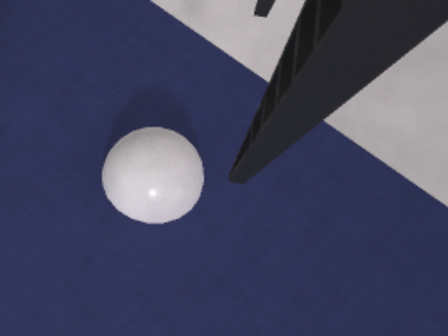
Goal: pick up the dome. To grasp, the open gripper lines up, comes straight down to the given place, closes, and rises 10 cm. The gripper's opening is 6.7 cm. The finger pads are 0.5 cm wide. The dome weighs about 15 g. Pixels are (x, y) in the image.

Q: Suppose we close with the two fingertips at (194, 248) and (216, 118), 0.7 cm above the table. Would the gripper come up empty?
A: Yes
